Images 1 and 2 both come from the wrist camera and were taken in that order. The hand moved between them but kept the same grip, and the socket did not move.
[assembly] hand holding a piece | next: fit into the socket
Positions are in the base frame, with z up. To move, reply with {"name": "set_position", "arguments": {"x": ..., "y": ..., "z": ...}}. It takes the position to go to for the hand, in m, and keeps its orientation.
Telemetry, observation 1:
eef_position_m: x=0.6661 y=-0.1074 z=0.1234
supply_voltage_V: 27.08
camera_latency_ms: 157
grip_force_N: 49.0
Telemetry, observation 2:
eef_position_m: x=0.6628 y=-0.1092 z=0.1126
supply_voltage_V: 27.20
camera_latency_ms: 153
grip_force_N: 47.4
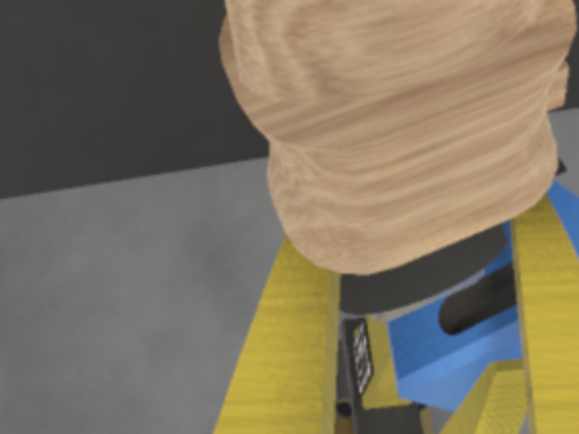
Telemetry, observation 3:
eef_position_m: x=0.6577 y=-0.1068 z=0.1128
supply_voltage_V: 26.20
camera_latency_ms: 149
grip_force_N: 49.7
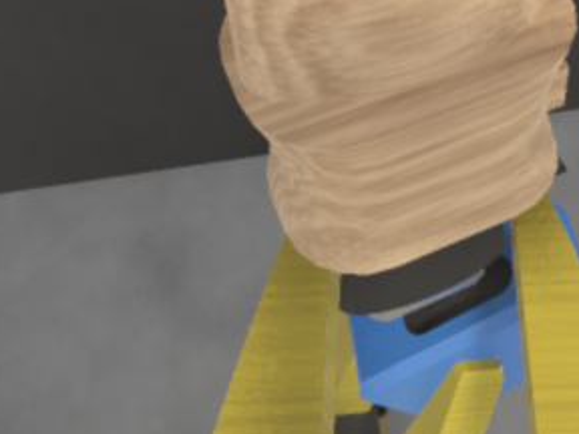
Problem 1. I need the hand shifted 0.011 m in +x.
{"name": "set_position", "arguments": {"x": 0.6687, "y": -0.1068, "z": 0.1128}}
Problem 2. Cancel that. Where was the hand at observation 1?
x=0.6661 y=-0.1074 z=0.1234
